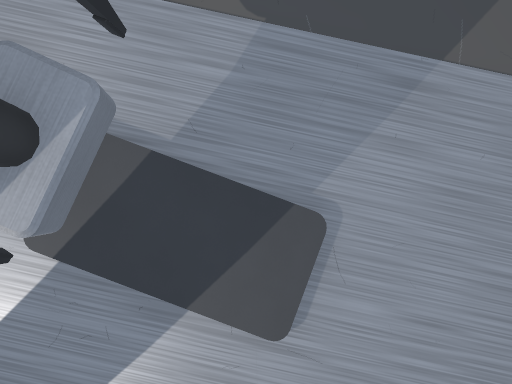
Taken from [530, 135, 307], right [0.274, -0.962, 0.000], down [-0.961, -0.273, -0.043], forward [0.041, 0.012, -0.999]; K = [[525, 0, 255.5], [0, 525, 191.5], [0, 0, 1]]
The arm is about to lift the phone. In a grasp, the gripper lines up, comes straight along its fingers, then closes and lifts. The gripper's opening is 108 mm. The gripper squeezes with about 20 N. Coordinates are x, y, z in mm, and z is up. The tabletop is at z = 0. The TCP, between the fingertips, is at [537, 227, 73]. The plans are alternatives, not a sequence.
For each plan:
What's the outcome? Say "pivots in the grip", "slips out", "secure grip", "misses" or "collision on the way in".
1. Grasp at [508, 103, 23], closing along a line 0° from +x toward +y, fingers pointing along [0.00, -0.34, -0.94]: misses
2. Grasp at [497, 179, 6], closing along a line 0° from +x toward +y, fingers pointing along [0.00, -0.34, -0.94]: secure grip
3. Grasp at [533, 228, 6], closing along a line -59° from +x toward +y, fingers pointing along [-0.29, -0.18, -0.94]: slips out
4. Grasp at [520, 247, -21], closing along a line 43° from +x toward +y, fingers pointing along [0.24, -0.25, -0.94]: collision on the way in
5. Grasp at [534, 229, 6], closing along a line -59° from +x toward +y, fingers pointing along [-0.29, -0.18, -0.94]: slips out
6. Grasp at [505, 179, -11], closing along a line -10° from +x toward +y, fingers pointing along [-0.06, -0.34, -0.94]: collision on the way in
